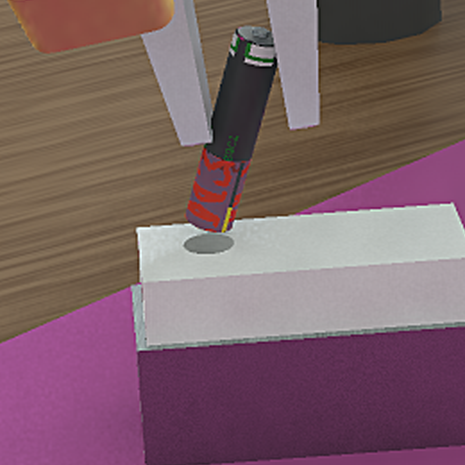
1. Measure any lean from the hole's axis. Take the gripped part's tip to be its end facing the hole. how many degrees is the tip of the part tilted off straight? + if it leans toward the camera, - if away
-2°

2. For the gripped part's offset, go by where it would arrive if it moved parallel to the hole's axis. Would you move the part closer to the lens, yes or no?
Yes

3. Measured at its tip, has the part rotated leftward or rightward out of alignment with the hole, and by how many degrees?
Leftward, 17°

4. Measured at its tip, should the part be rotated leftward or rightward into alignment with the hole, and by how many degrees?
Rightward, 17°
